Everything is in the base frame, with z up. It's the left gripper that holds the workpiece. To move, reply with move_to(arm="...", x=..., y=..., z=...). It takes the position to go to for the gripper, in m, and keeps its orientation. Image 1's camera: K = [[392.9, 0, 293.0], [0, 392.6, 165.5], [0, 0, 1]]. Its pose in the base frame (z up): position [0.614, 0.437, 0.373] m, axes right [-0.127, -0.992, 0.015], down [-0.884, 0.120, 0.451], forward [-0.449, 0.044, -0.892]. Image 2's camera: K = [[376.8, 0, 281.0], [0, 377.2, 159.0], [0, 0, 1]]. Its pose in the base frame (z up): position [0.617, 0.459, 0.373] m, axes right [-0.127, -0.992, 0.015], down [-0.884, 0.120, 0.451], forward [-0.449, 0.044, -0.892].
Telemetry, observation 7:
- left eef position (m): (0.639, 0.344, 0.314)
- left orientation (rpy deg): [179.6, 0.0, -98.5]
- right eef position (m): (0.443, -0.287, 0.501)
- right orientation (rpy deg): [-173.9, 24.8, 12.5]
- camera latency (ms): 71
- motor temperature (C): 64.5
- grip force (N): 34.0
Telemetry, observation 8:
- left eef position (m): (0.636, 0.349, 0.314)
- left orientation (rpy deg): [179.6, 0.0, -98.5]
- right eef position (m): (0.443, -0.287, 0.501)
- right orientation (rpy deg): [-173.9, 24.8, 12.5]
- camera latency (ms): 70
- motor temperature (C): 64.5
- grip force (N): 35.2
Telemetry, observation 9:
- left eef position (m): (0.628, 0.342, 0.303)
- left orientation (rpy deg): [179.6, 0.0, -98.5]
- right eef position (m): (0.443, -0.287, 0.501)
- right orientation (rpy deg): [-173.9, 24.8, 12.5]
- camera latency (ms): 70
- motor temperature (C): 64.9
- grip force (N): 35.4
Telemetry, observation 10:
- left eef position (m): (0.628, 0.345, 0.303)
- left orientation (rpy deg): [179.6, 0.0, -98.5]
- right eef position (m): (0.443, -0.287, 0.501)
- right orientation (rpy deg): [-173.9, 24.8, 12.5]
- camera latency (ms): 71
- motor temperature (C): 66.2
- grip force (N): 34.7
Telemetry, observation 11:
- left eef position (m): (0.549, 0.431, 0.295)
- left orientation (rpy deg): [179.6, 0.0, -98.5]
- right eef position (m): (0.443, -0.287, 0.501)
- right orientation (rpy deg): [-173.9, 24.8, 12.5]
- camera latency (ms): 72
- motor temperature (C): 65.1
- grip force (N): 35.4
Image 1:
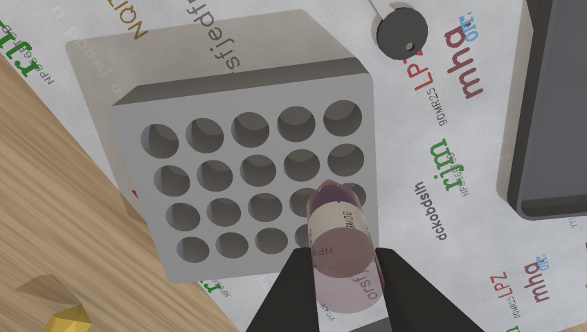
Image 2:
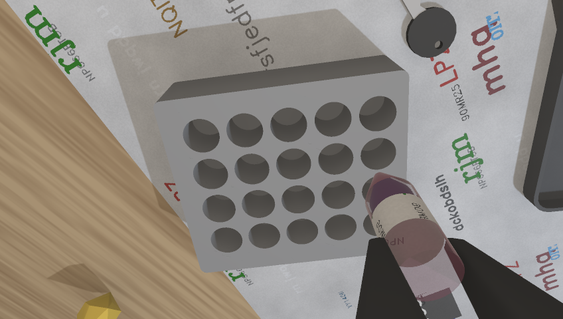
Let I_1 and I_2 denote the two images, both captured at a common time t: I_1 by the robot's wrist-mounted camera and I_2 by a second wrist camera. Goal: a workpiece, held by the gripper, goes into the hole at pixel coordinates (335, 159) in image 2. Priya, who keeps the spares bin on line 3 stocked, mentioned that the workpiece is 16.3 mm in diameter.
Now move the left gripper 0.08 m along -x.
move_to(arm="left", x=0.469, y=0.431, z=0.295)

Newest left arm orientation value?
[179.6, 0.0, -98.5]
